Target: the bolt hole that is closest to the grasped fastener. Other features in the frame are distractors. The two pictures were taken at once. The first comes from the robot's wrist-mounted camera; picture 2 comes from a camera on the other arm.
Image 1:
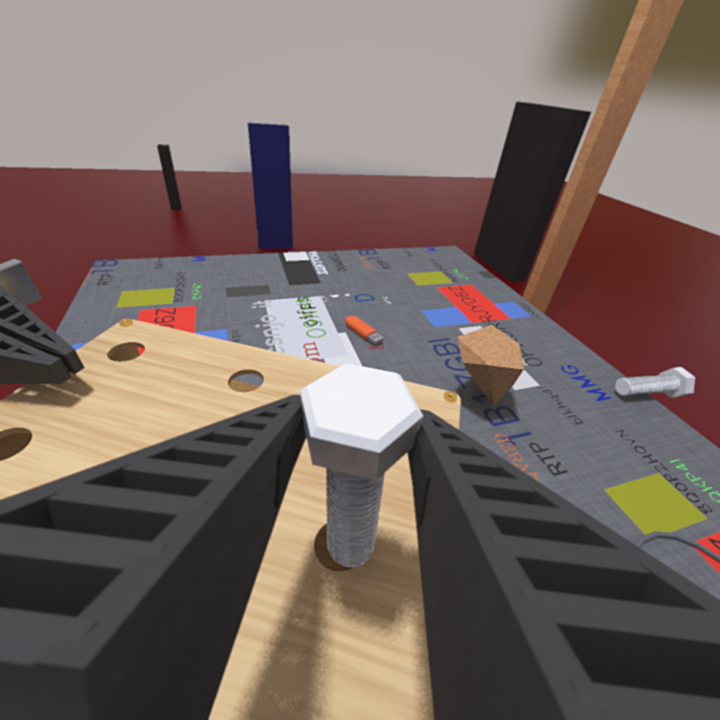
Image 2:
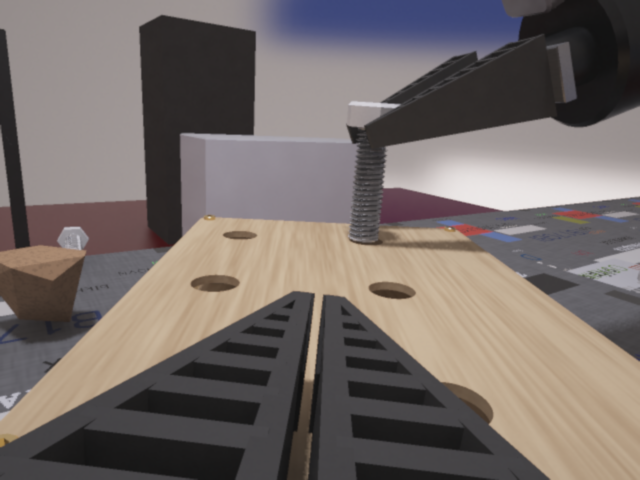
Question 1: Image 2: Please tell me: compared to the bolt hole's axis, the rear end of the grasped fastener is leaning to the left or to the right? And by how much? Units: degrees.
right, 1 degree

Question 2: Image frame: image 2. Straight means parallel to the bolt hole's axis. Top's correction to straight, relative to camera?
2° away from the camera.

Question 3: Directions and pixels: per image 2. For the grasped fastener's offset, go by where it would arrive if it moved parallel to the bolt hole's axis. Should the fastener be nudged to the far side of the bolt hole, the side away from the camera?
No

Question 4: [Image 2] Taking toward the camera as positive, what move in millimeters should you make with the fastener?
3.3 mm

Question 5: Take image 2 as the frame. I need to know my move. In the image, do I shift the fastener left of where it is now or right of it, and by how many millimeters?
Right of it, 1.6 mm

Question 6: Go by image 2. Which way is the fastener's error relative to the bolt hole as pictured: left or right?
Left
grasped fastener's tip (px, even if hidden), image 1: (350, 543)
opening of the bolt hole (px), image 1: (339, 544)
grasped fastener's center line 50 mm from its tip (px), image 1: (357, 446)
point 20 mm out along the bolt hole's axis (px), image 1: (343, 512)
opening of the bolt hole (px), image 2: (366, 240)
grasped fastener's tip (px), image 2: (363, 238)
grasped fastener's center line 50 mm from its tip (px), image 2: (372, 139)
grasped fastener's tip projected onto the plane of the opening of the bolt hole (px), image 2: (363, 239)
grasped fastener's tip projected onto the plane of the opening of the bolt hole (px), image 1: (350, 544)

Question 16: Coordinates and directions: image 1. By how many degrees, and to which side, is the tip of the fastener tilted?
2° to the right
